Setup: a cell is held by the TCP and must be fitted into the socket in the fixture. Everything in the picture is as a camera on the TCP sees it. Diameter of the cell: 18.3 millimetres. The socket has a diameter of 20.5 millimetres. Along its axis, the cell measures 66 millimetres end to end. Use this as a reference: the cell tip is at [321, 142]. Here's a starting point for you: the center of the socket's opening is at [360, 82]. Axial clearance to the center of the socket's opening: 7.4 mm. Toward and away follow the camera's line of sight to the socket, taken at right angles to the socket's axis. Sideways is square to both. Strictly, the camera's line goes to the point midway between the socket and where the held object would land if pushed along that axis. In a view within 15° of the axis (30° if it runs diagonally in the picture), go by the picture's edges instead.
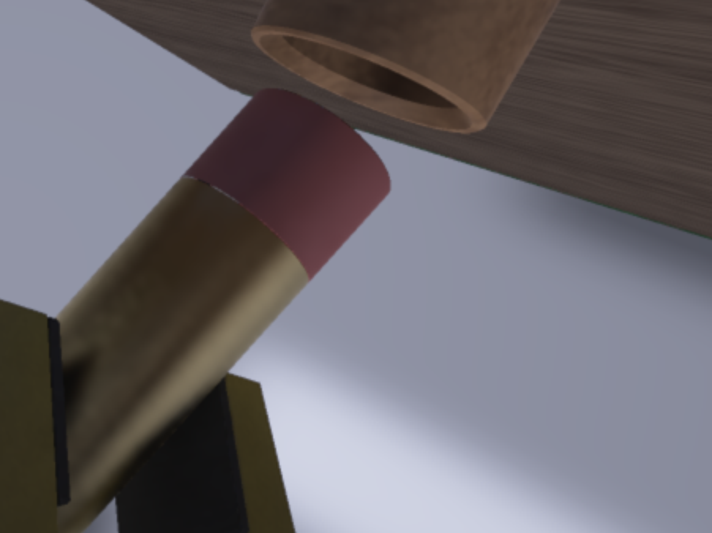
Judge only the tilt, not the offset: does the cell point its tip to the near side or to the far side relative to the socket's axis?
Far side
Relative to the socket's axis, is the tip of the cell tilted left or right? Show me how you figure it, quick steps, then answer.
Tip at [321, 142]
30 mm back along its center line: [143, 340]
If it were straight, that would be at [195, 371]
The difference has a component of 57.9 px left
At about 8.82 px/mm, that's 57.9 / 8.82 = 6.6 mm
Its tail end leans asin(6.6 / 30) = 13° that way, so its tip points right
Final answer: Right
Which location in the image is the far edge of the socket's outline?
[352, 97]
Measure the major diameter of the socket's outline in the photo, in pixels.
194 px
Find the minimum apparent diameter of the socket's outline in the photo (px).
36 px
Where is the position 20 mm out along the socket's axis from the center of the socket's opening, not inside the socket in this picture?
[271, 244]
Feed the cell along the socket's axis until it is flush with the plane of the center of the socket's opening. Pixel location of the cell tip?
[355, 81]
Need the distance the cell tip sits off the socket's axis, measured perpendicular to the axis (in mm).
0.7 mm
